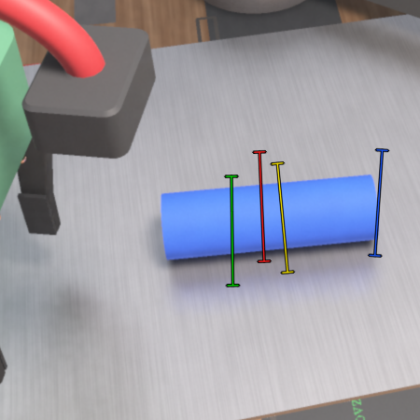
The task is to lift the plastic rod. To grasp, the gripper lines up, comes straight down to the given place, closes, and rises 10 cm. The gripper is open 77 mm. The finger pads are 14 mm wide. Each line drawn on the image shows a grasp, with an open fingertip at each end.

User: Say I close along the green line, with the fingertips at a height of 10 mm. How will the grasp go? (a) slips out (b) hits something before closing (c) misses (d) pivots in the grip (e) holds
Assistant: e
